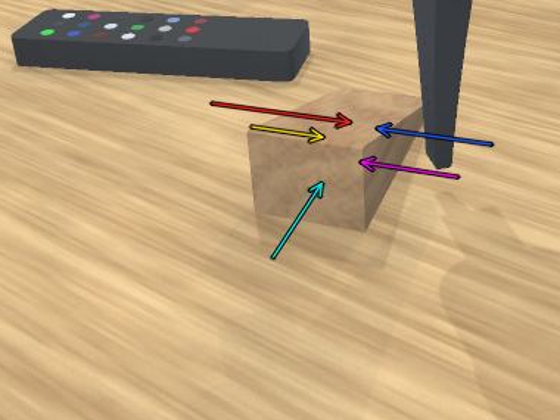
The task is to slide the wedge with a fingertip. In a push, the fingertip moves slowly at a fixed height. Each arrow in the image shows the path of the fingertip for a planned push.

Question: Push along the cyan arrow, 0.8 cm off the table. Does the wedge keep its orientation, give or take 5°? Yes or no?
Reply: Yes
